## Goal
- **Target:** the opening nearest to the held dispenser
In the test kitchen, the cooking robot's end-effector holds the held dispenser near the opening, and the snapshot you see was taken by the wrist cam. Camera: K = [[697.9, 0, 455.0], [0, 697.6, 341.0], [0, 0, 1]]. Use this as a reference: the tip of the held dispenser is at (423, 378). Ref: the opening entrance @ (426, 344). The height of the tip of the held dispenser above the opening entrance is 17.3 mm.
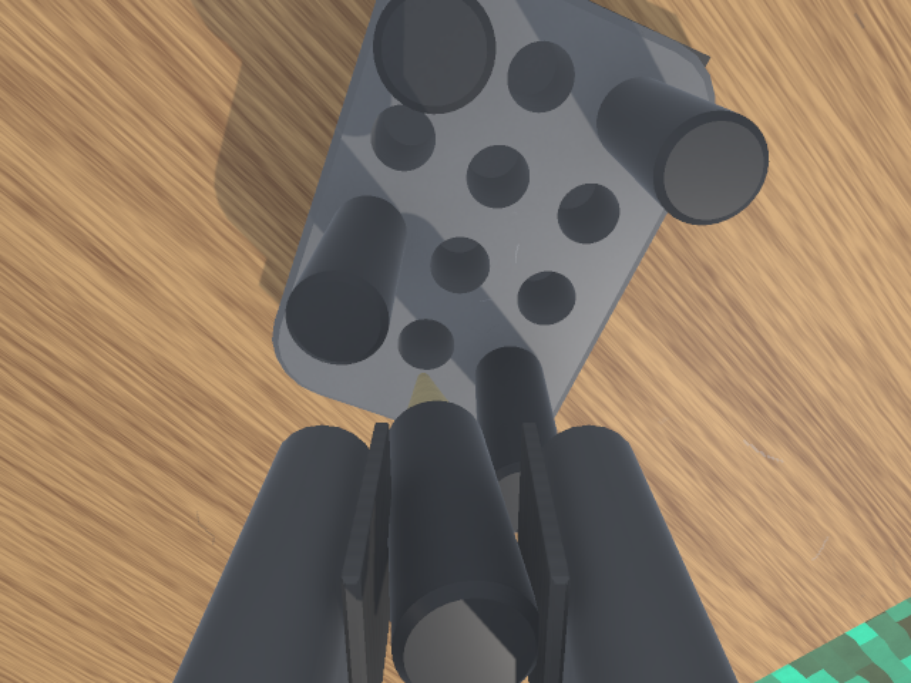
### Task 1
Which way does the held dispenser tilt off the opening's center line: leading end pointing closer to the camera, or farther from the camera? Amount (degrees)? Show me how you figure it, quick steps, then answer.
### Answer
Leading end at (423, 378)
50 mm back along its center line: (455, 564)
If it were straight, that would be at (403, 612)
The difference has a component of 46.2 px closer to the camera
At about 7.17 px/mm, that's 46.2 / 7.17 = 6.4 mm
Its back end leans asin(6.4 / 50) = 7° that way, so its leading end points farther from the camera
Final answer: farther, 7°
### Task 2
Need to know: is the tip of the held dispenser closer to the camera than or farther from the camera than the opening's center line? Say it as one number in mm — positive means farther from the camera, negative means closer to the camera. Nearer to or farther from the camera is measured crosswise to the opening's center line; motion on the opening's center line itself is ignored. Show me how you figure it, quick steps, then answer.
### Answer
Leading end at (423, 378), opening at (426, 344)
Gap along the axis ≈ 17.3 mm
Pushed straight in, it lands at (427, 333)
Its miss has a component of 11.0 px closer to the camera
Scale that way ≈ 4.67 px/mm
Offset = 11.0 / 4.67 = 2.4 mm
Final answer: -2.4
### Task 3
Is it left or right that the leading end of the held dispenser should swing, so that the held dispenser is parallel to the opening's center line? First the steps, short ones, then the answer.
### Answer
Leading end at (423, 378)
50 mm back along its center line: (455, 564)
If it were straight, that would be at (403, 612)
The difference has a component of 46.6 px right
At about 9.69 px/mm, that's 46.6 / 9.69 = 4.8 mm
Its back end leans asin(4.8 / 50) = 6° that way, so its leading end points left
Final answer: right
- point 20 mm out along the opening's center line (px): (421, 398)
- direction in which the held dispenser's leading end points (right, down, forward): [-0.11, -0.33, 0.94]
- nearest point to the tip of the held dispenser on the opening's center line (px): (422, 390)
